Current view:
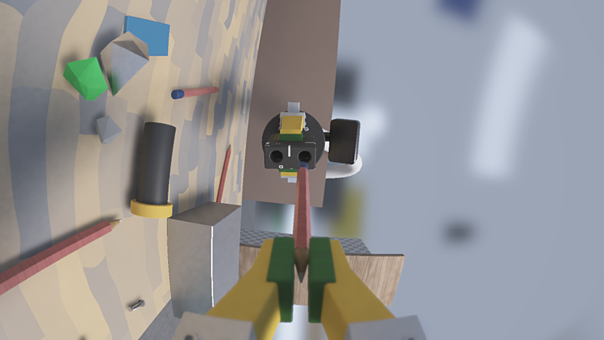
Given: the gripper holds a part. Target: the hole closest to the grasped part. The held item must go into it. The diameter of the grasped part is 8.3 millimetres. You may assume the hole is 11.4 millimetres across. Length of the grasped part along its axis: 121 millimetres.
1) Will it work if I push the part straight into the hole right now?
Not yet. Move the part 1.5 mm right. Then push it straight in.
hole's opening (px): (304, 157)
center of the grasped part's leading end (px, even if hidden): (302, 166)
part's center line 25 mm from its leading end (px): (302, 177)
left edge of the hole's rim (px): (298, 157)
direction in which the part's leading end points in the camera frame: [0.01, -0.34, 0.94]
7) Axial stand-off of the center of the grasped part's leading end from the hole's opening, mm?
Unclear at this size: roughly 16 to 38 mm. A closer look would help.
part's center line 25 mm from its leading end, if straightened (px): (302, 178)
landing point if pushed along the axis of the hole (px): (302, 157)
